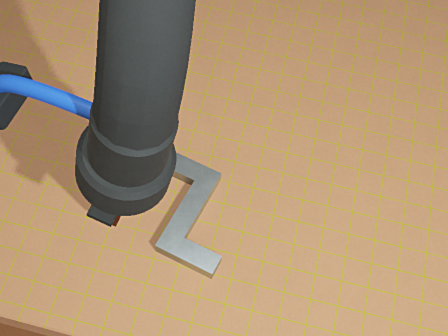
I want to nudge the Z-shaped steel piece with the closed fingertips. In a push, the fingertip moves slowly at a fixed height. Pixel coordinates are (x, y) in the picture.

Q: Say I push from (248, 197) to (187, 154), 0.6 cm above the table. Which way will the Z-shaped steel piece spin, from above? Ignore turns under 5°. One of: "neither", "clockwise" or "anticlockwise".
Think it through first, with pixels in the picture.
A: In the picture, it goes mostly left.
The center of mass is at (189, 211).
The push's line passes above the center of mass.
Pushing left, above the center of mass, turns it counterclockwise.
Answer: anticlockwise
